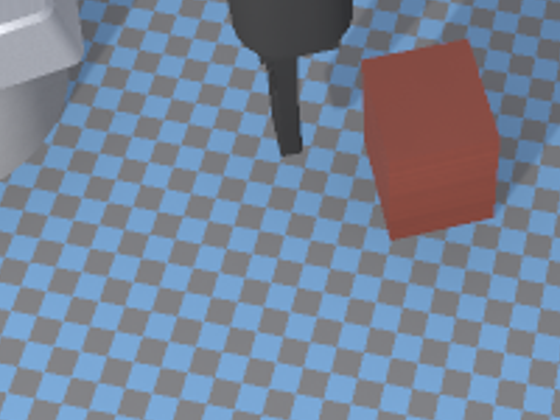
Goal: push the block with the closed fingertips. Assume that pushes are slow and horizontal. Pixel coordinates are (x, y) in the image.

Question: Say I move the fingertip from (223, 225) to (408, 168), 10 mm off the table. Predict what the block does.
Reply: It slides along with almost no turn.
